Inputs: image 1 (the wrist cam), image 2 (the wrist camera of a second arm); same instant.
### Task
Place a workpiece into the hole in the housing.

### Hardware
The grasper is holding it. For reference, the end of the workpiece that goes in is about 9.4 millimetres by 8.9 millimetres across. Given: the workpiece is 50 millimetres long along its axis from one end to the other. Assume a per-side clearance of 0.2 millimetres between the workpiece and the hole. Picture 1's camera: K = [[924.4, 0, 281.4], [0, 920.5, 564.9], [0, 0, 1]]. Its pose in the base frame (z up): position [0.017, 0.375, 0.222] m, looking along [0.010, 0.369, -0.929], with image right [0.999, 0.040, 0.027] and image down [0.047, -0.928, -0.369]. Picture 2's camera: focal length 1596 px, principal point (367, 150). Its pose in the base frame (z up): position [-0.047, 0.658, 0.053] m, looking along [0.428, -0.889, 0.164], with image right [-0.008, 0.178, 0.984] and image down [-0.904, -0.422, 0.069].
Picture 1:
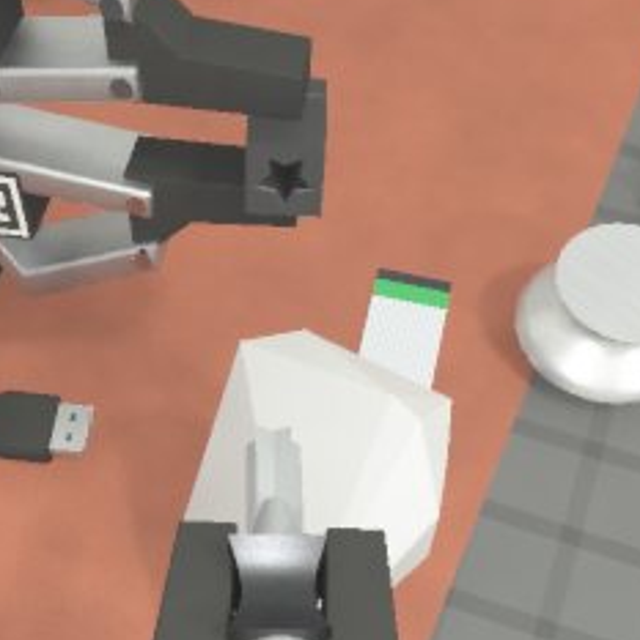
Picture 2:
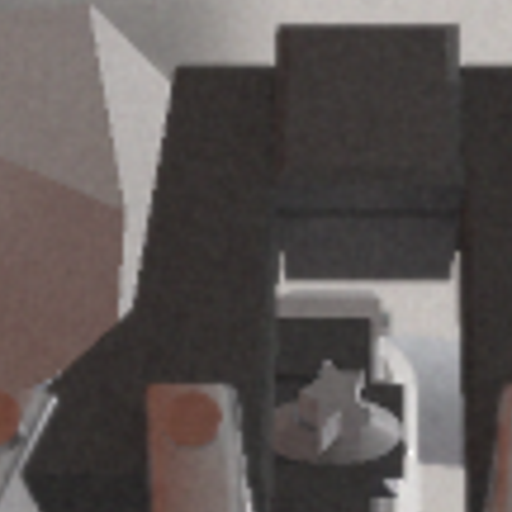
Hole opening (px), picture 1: (284, 180)
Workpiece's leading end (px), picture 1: (273, 440)
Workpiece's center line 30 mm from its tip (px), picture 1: (276, 599)
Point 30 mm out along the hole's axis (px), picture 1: (278, 283)
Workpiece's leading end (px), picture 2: (335, 391)
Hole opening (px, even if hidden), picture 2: (367, 207)
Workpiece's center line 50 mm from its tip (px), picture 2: (326, 462)
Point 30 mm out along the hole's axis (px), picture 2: (367, 310)
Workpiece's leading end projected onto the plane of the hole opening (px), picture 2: (323, 202)
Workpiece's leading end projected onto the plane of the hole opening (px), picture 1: (286, 200)
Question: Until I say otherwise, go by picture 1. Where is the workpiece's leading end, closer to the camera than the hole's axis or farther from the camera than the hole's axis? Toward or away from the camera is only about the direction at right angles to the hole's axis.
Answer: Farther
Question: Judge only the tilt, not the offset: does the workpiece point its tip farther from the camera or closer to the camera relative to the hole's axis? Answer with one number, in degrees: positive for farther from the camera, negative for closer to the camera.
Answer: -3
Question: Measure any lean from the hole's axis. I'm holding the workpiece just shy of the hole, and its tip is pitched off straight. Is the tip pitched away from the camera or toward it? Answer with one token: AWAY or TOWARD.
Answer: TOWARD
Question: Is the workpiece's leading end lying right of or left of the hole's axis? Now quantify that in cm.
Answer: Right, 0.06 cm
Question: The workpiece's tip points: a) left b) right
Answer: a
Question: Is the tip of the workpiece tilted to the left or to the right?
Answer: The tip is tilted to the left.
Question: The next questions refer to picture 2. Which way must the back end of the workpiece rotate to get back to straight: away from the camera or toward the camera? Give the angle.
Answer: Toward the camera, 4°
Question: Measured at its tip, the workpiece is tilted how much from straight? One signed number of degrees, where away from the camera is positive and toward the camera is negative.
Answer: -4°
